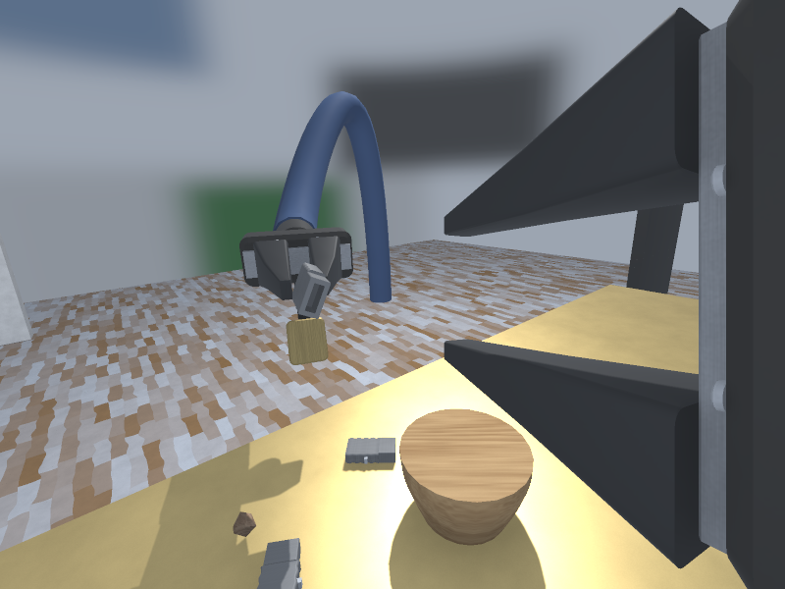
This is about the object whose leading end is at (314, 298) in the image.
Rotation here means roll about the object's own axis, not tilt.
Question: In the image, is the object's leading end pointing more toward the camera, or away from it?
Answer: toward
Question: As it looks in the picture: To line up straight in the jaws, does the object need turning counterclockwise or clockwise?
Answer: counterclockwise
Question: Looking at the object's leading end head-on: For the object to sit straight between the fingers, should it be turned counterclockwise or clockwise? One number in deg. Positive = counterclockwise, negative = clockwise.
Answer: 24.4
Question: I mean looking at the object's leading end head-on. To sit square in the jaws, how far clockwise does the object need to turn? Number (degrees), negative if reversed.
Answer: -24.4
